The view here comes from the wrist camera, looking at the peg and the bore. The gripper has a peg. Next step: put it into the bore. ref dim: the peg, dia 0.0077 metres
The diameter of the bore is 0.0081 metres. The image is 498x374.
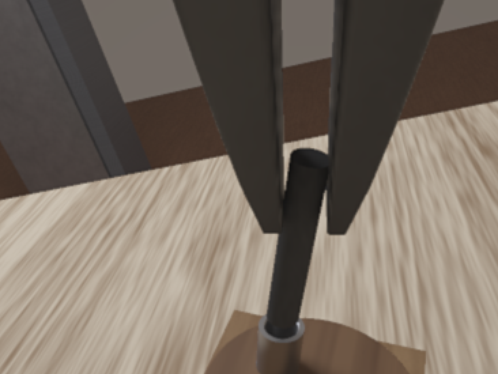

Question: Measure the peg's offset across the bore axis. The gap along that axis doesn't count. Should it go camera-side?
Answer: No.
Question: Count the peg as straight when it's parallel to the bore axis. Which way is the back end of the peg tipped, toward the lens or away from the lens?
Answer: Toward the lens
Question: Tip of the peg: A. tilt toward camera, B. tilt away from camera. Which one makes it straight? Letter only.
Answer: A
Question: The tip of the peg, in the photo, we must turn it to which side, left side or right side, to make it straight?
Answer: right
